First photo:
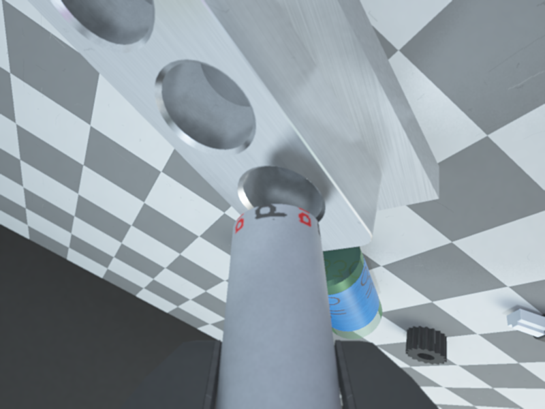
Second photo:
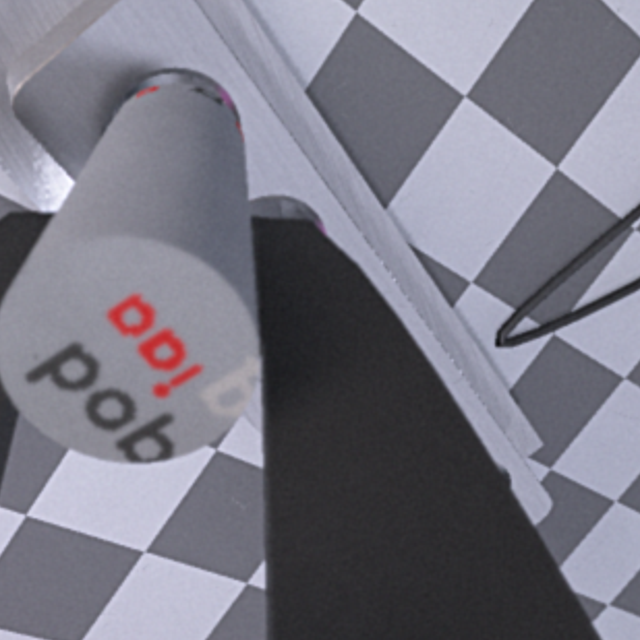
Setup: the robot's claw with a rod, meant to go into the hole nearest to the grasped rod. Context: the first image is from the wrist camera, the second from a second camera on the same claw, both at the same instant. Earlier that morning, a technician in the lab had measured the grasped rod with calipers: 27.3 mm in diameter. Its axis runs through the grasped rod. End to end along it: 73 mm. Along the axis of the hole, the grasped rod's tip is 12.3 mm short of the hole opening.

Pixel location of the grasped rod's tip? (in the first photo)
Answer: [276, 232]
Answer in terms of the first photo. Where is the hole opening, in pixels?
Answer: [280, 200]
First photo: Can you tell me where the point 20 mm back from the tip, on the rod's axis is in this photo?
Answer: [277, 291]
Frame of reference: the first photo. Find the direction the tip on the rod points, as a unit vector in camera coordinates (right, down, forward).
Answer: [0.00, -0.75, 0.66]
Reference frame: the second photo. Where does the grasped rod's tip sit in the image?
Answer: [175, 152]
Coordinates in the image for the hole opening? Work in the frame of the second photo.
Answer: [172, 141]
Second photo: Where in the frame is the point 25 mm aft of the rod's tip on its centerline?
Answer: [164, 196]
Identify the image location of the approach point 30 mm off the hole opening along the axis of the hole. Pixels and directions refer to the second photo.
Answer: [214, 182]
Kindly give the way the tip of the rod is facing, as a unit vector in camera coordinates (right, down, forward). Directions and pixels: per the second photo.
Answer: [0.06, -0.39, 0.92]
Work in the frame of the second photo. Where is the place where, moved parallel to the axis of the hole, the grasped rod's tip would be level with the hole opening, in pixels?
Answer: [161, 137]
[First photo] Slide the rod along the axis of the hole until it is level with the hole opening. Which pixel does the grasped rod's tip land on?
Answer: [287, 204]
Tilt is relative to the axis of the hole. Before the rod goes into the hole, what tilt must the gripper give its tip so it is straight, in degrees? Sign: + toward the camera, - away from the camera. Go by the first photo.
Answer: +5.4°
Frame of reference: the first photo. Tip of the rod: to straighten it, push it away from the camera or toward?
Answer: Toward
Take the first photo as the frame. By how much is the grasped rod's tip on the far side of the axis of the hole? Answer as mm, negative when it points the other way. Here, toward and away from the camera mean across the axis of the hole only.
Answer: 0.4
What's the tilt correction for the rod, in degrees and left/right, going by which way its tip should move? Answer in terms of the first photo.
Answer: 17.4° right
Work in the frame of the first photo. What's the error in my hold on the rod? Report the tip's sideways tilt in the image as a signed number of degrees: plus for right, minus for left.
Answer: -17.4°
